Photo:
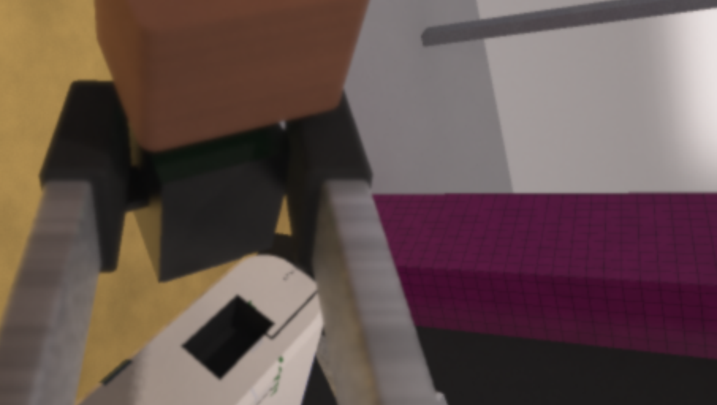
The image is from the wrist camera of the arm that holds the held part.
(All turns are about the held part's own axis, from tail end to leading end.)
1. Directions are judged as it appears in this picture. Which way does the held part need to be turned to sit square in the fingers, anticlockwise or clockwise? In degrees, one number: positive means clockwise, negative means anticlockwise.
21
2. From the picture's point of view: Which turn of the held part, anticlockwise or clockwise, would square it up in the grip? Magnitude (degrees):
clockwise, 21°
